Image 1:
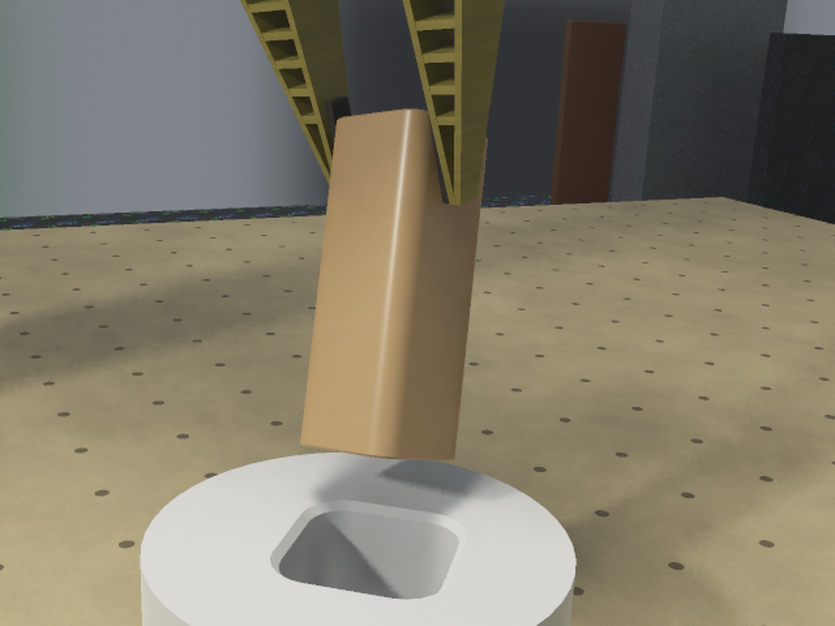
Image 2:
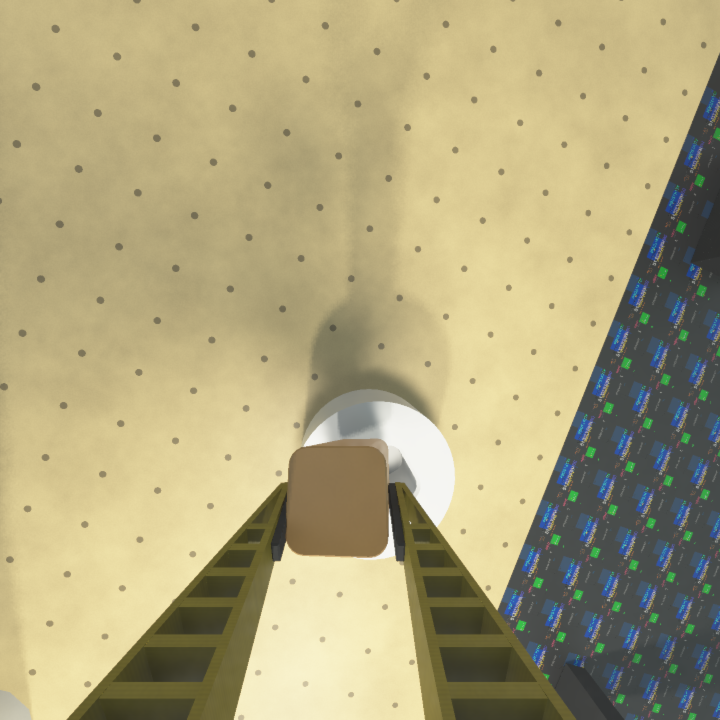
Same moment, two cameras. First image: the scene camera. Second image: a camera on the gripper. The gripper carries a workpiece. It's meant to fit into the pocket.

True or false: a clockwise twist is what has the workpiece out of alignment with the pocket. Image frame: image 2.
True
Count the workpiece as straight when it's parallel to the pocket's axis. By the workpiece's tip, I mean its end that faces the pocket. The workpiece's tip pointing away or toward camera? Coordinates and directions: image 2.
away
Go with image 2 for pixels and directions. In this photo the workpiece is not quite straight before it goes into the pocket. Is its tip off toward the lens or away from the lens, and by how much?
Away from the lens, 20°
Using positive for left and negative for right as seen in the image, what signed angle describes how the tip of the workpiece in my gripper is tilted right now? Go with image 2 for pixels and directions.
-6°
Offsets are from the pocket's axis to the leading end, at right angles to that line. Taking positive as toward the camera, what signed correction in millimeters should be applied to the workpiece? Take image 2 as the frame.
-20 mm
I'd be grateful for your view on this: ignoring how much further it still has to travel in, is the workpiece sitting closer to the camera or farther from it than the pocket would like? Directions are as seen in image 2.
closer
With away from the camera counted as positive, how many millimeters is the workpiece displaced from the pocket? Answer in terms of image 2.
-20 mm
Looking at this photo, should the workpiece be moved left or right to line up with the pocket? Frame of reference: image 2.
It should be moved right.
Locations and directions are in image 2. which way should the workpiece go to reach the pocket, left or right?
right
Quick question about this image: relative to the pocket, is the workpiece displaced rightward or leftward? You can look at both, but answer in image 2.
It's displaced leftward.
